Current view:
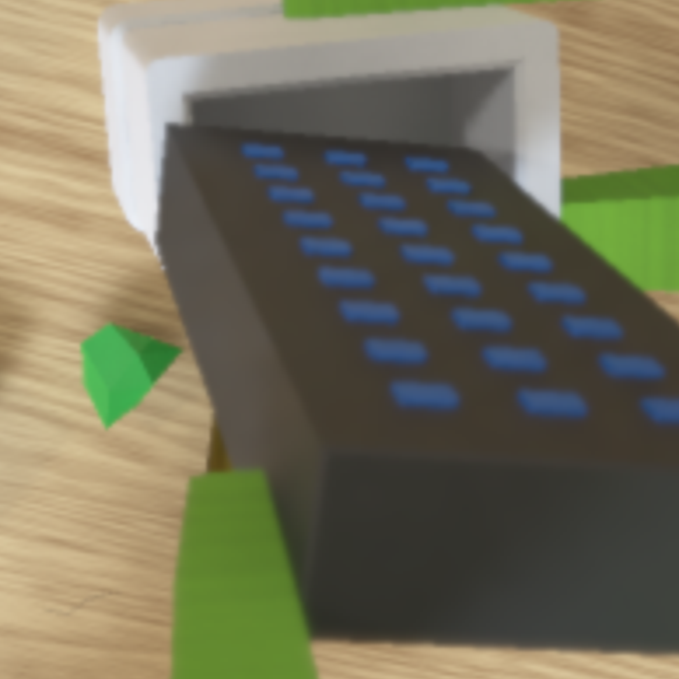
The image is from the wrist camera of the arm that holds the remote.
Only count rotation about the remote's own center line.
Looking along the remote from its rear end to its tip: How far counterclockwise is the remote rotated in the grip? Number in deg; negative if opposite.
-7.3
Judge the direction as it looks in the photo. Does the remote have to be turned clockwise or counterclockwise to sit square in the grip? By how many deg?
counterclockwise, 7.3°
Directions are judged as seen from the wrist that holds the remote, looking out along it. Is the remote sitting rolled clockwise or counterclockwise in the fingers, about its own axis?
clockwise
